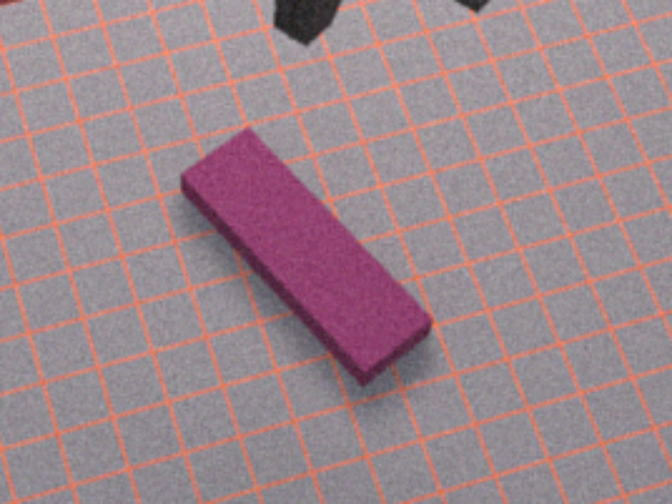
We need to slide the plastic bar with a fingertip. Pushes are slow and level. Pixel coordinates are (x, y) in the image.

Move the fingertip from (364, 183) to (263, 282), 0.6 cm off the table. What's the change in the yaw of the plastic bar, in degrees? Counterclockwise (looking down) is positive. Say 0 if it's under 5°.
24
